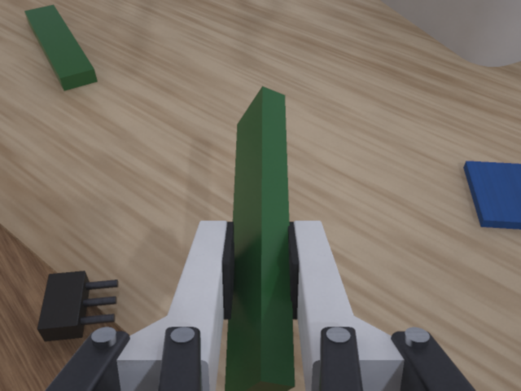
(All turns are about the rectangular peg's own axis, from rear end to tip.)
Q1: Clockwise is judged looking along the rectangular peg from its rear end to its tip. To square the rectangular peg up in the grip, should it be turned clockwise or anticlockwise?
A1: anticlockwise
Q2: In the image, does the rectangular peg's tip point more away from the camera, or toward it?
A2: away
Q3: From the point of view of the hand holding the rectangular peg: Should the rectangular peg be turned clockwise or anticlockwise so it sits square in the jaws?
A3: anticlockwise
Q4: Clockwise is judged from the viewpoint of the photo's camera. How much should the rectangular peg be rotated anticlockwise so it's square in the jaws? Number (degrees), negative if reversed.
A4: 27
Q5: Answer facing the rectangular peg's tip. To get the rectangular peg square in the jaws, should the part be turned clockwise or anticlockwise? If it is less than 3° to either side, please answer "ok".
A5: clockwise
